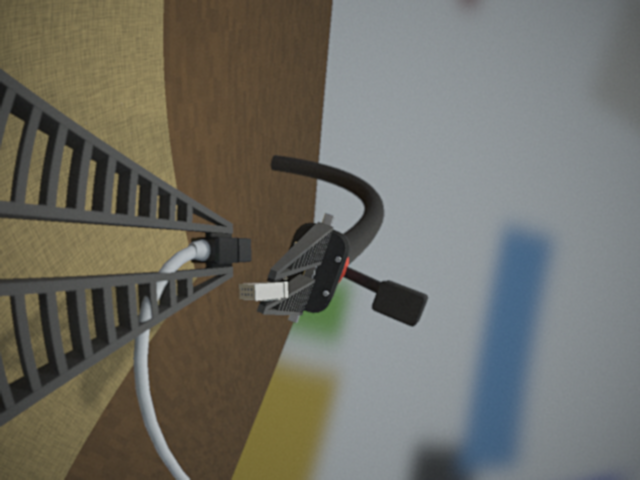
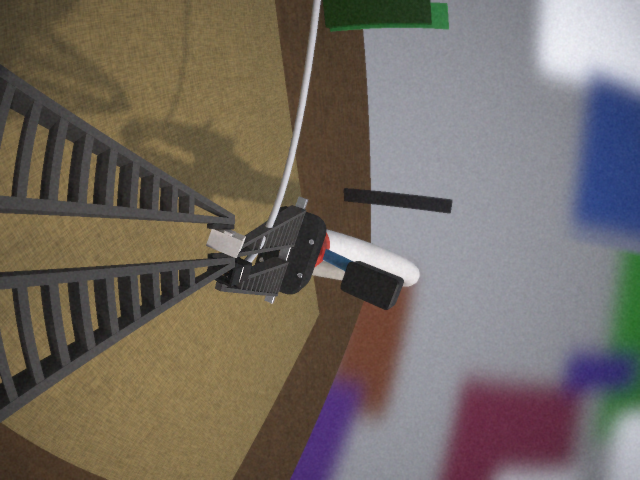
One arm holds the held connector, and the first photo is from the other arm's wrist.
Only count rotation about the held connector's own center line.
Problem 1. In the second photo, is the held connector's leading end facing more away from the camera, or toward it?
away

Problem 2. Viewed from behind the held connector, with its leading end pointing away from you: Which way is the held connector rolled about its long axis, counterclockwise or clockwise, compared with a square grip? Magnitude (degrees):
clockwise, 22 deg

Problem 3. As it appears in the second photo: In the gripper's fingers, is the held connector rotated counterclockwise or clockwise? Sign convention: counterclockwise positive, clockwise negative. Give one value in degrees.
-22

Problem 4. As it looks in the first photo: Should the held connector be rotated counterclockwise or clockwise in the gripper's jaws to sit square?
clockwise
